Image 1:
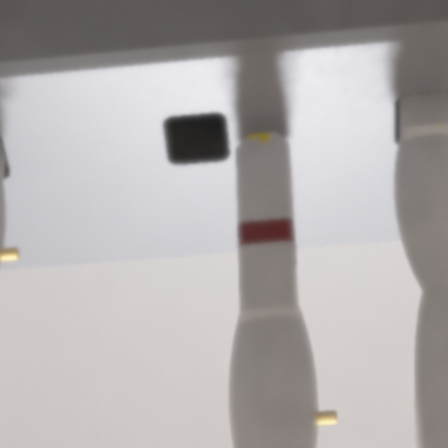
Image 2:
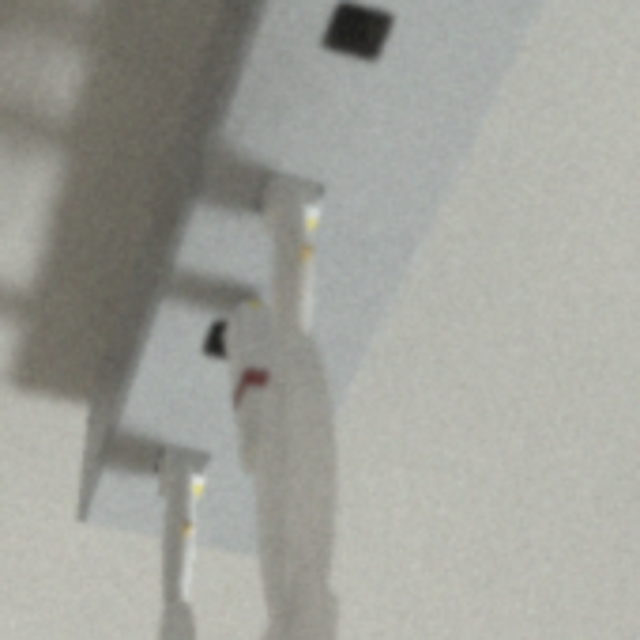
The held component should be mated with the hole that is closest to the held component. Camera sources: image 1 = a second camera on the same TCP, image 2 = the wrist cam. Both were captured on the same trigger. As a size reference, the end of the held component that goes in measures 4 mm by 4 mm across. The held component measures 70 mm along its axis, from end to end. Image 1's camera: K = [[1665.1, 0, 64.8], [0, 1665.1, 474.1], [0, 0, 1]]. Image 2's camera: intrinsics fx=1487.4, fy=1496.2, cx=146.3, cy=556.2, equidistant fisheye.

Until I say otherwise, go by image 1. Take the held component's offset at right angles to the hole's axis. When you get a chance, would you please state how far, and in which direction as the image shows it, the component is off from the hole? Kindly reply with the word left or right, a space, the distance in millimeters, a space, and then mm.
right 5.0 mm
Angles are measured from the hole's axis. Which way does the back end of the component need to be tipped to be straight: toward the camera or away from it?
The back end needs to be tipped toward the camera.
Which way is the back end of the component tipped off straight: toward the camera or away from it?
The back end is tipped away from the camera.
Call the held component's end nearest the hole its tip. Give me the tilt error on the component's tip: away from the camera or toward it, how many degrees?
Toward the camera, 6°
